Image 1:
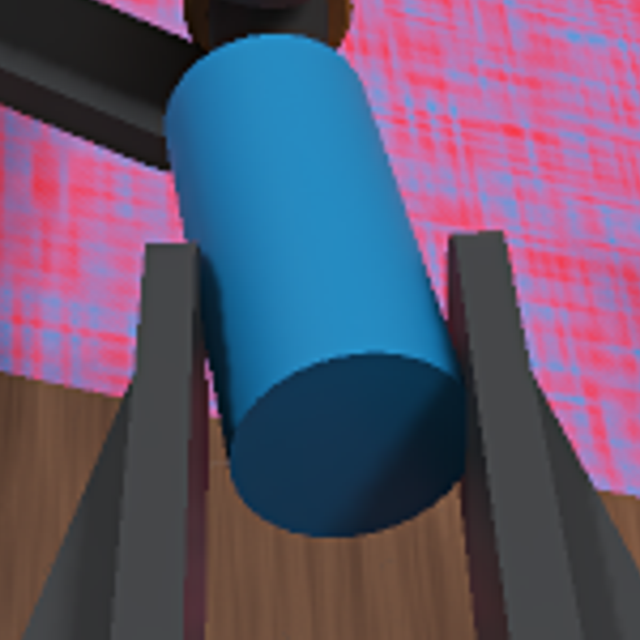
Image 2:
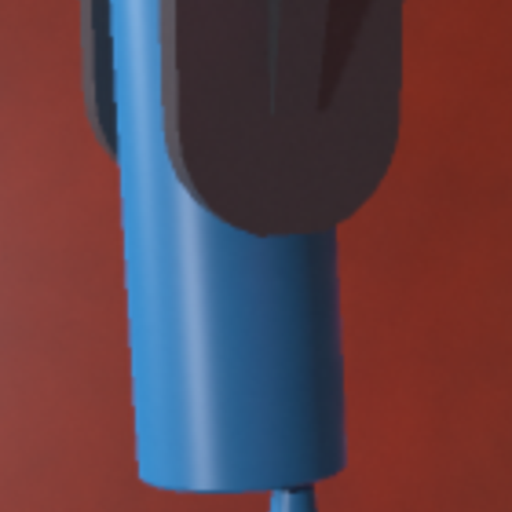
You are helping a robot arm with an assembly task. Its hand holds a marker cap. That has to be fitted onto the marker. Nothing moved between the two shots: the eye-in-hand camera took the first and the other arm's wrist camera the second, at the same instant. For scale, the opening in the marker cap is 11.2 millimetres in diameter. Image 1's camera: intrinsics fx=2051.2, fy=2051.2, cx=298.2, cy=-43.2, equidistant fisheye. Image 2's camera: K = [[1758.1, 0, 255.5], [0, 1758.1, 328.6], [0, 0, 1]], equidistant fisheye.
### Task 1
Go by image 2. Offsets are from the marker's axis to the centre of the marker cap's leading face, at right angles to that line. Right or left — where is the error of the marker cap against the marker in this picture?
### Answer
Left
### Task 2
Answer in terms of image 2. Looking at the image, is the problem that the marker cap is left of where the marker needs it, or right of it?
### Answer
It's left of it.
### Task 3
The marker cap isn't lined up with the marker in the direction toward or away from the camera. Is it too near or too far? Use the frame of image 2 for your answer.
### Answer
Too near
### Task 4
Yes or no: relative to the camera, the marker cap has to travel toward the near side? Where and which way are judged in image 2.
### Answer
No
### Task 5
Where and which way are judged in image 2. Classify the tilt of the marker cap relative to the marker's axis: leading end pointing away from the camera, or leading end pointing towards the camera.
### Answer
towards
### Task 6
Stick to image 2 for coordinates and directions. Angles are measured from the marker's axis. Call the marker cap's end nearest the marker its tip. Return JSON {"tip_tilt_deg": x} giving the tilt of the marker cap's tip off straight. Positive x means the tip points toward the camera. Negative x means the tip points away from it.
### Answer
{"tip_tilt_deg": 8}
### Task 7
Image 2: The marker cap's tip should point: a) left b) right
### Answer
a
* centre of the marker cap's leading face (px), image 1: (266, 119)
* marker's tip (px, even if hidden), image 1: (270, 150)
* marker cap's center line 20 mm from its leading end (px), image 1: (311, 289)
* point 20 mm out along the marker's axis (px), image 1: (273, 321)
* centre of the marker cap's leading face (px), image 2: (243, 471)
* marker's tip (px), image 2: (293, 485)
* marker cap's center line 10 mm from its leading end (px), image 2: (235, 333)
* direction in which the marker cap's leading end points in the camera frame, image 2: [0.05, 0.99, 0.12]
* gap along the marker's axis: 2 mm
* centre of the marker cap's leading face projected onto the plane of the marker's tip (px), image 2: (243, 493)
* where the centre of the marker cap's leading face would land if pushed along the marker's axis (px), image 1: (266, 106)
